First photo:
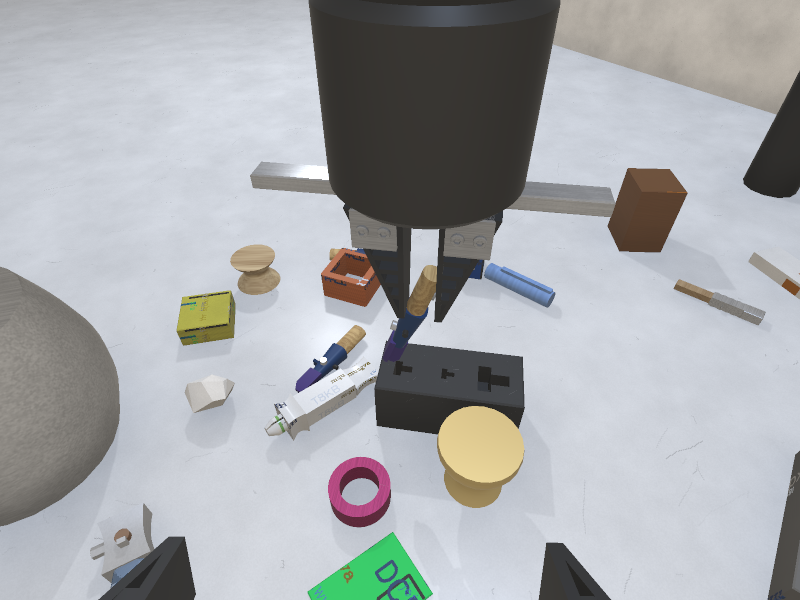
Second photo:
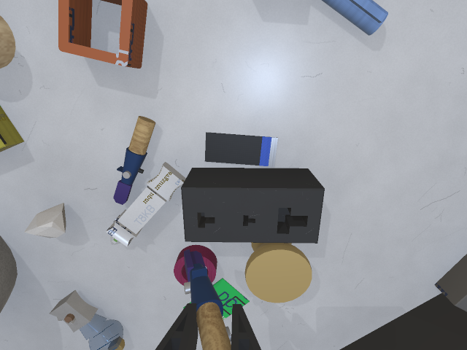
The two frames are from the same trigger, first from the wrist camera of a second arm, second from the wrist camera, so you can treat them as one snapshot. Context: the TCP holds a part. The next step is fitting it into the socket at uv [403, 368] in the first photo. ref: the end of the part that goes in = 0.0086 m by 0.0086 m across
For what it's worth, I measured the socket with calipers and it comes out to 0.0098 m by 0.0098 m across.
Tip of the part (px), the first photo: [389, 359]
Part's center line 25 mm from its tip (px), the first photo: [405, 328]
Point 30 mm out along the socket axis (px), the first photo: [403, 330]
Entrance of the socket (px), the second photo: [206, 220]
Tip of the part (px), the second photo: [191, 252]
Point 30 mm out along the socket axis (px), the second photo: [198, 253]
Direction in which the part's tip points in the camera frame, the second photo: [-0.30, -0.30, 0.90]
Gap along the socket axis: 17.5 mm
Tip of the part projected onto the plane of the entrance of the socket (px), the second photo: [196, 234]
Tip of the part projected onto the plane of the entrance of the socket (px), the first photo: [390, 380]
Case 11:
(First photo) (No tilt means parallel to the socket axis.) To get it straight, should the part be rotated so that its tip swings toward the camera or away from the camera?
Toward the camera
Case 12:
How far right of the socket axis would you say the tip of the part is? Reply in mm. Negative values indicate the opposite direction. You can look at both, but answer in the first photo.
-7.2
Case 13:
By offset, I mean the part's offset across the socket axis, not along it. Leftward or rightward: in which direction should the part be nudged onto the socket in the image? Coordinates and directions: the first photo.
Rightward
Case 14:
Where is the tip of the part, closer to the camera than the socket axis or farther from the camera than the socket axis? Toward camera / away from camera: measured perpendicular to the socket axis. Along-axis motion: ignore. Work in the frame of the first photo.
Closer
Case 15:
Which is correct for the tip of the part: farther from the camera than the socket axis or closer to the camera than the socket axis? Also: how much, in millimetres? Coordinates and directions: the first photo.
8.0 mm closer
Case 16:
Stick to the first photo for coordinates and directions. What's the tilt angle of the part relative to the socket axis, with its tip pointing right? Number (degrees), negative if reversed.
-19
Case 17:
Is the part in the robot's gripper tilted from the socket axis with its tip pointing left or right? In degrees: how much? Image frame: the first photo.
19° left
